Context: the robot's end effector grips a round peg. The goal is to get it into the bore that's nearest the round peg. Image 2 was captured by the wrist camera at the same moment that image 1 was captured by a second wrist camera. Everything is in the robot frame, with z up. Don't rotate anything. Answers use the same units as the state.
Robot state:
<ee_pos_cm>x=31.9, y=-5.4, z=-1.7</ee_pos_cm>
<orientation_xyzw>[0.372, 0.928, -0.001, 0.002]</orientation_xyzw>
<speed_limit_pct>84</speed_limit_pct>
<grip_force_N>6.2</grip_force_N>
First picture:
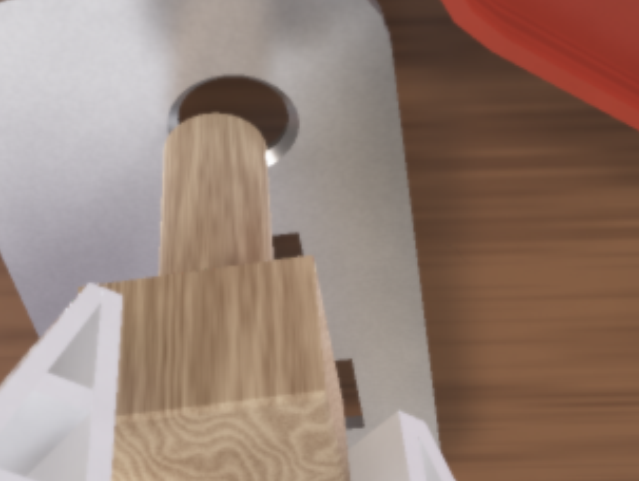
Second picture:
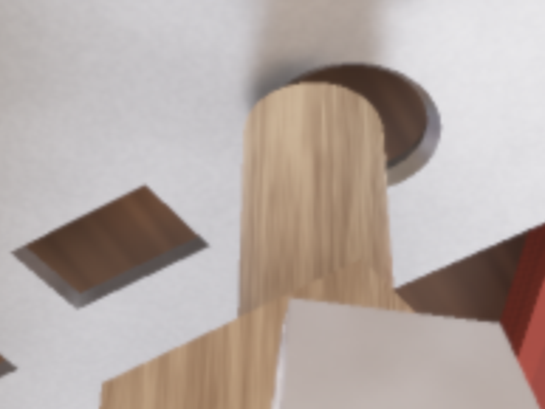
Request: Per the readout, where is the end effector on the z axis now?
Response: -1.7
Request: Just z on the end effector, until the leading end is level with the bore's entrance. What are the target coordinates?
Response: x=31.9, y=-5.4, z=-1.9
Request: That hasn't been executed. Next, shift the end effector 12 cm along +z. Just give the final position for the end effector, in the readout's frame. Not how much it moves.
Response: x=31.9, y=-5.4, z=10.3
